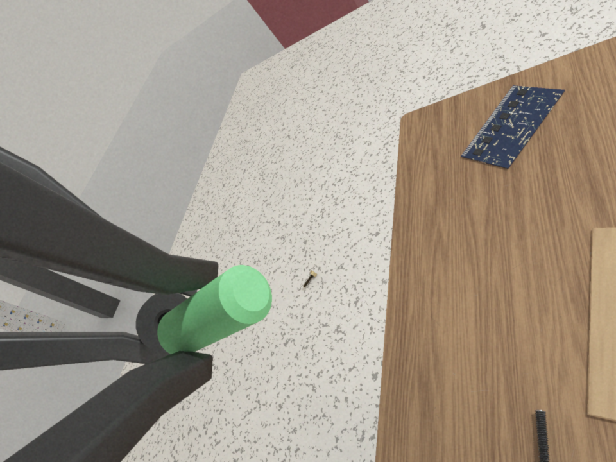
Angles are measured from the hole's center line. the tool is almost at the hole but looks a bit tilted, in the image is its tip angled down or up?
its tip is angled down.

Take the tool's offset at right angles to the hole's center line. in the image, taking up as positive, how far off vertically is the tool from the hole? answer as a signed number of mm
-6 mm

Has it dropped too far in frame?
Yes

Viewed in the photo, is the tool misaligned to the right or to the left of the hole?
Left

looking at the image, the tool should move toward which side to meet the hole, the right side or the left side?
the right side

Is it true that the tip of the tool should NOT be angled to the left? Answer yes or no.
yes

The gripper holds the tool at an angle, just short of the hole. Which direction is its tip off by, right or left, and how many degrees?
Left, 19 degrees

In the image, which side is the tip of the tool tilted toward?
Left
